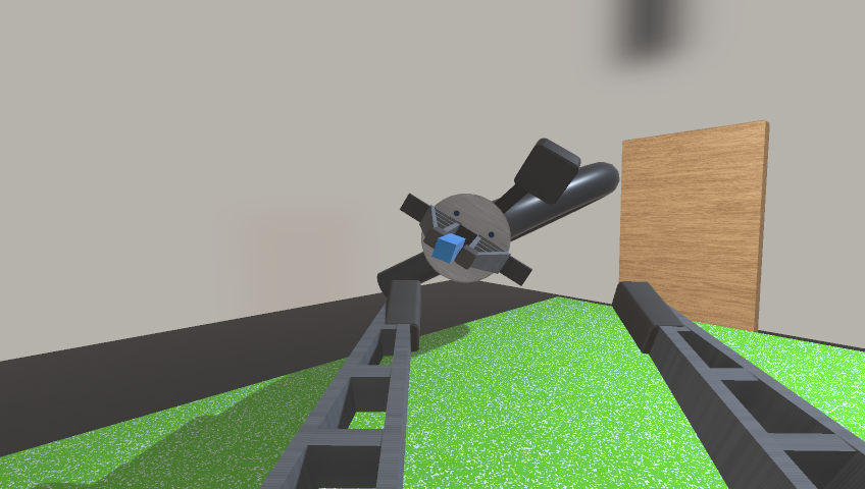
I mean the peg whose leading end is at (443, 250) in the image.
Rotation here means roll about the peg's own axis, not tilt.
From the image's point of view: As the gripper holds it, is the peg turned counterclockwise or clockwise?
Counterclockwise

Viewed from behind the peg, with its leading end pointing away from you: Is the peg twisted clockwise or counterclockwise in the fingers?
Clockwise

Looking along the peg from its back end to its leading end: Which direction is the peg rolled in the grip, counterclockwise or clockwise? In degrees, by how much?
Clockwise, 12 degrees

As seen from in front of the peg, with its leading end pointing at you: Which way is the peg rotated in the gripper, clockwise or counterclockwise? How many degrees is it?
Counterclockwise, 12 degrees
